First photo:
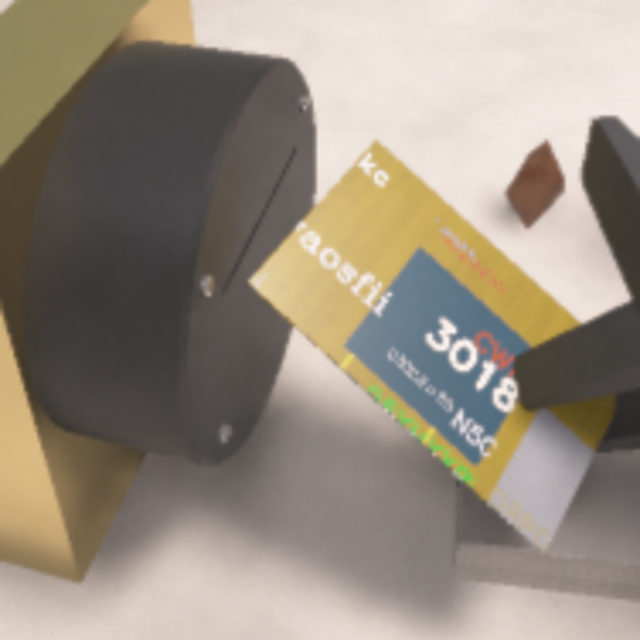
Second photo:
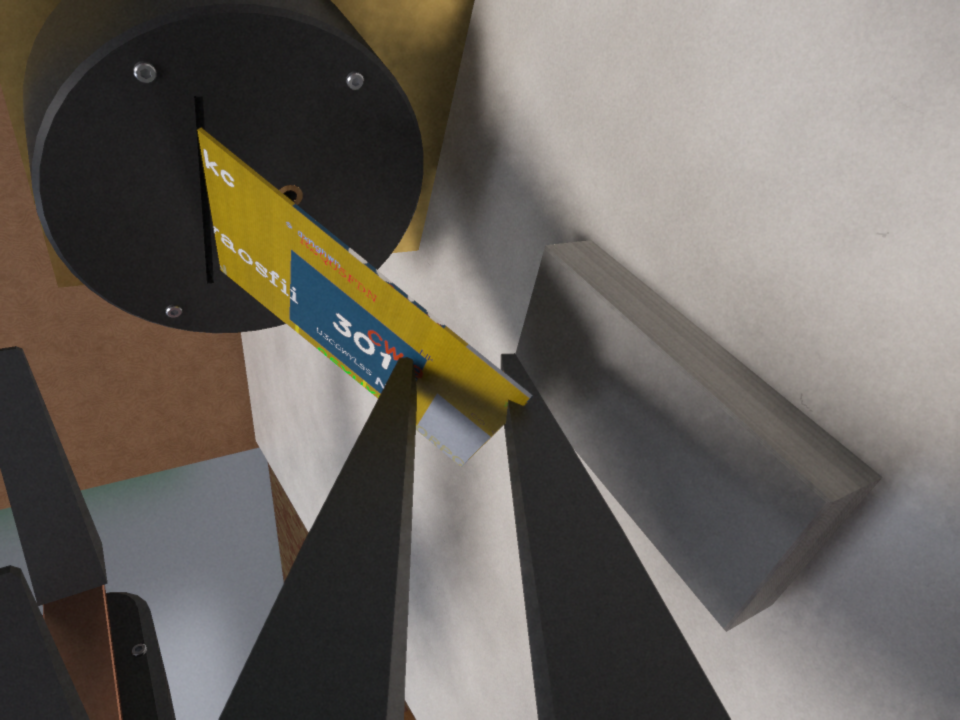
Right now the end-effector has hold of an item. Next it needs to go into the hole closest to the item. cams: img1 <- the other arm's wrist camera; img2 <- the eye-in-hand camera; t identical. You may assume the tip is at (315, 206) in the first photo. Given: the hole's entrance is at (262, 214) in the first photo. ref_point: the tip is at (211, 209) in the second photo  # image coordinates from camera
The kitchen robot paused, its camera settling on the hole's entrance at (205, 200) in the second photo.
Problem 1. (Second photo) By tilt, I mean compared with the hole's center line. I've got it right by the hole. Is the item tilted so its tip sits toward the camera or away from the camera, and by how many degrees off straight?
Tip toward the camera, 22.1°

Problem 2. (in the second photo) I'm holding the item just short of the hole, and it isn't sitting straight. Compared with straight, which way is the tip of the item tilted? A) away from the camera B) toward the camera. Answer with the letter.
B

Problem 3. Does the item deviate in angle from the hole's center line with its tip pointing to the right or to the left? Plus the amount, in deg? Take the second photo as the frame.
Left, 27.8°

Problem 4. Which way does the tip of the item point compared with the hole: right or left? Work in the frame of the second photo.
Left

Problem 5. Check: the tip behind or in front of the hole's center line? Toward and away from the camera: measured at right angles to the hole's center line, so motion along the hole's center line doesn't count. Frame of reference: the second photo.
In front

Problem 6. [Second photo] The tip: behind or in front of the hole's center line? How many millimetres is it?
In front, 5 mm

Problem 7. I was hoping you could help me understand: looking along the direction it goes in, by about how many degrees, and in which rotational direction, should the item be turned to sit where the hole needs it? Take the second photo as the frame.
12.1° clockwise

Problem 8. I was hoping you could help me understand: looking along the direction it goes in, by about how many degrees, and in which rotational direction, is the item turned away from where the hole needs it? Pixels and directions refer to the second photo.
12.1° counterclockwise

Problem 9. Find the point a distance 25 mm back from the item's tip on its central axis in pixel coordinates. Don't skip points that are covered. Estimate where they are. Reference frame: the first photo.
(395, 277)

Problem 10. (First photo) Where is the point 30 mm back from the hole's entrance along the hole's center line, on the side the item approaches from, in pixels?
(387, 235)

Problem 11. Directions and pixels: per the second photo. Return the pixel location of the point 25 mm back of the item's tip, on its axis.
(291, 274)

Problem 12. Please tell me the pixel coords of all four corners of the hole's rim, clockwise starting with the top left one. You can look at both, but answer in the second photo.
(194, 98), (203, 98), (213, 281), (206, 282)

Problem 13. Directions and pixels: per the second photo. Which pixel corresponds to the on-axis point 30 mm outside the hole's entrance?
(233, 275)

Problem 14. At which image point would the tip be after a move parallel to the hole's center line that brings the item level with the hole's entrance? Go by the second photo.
(201, 182)

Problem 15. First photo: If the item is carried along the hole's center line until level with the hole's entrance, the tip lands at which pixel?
(269, 198)

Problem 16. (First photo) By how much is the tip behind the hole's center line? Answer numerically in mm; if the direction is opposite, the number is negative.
+4

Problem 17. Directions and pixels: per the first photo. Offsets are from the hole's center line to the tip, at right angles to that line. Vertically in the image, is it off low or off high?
High

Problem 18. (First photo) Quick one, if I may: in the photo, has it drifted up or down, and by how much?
Up, 4 mm
